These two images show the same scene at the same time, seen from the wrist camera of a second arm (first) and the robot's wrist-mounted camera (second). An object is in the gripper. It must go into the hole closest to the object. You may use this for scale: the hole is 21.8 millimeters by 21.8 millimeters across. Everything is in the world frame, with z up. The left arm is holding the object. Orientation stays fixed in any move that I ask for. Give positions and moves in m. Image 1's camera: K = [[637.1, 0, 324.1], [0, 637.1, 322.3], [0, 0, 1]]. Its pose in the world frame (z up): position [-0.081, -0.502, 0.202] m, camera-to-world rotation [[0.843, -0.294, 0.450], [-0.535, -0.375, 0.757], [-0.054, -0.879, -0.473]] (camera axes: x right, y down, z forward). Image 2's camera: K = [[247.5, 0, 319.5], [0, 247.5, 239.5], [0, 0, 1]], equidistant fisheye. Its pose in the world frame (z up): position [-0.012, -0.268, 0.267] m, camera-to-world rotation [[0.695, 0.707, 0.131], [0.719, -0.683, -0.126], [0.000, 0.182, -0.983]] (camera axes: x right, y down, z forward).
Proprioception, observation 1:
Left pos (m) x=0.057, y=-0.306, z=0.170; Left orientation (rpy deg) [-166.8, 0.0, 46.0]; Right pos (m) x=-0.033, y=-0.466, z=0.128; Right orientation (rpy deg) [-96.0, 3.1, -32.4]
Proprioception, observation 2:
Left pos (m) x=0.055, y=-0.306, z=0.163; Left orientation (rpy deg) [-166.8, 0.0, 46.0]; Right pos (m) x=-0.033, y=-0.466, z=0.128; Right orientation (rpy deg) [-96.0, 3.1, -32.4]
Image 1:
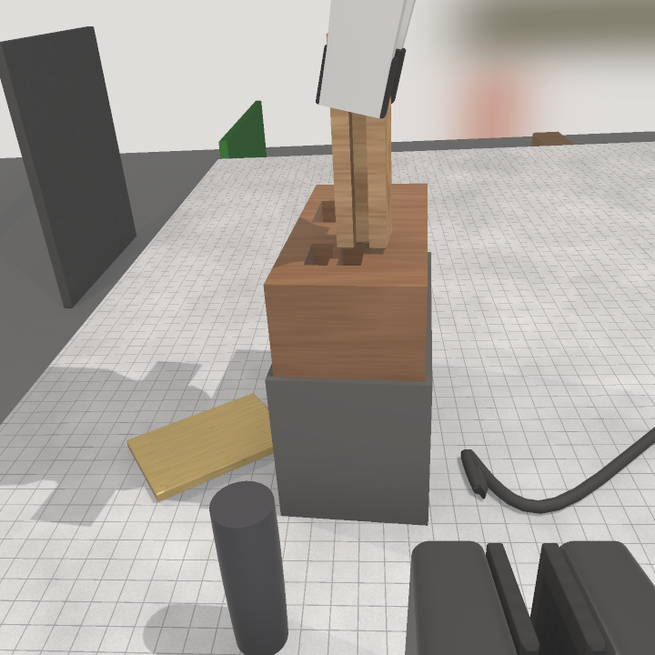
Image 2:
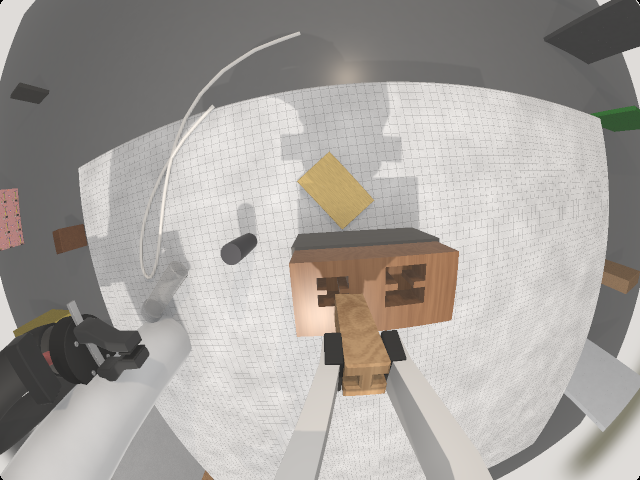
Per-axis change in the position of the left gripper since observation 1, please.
x=-0.002, y=0.000, z=-0.007
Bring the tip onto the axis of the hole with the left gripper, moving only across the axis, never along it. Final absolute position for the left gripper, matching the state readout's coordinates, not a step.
x=0.040, y=-0.307, z=0.163
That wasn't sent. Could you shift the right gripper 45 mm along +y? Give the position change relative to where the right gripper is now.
x=0.000, y=0.045, z=0.000
